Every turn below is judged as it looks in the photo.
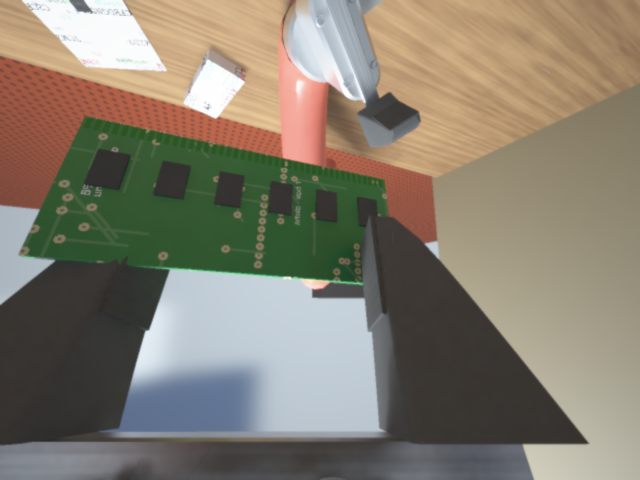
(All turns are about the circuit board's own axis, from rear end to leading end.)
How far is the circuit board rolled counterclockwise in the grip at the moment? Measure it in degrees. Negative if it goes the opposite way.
-17
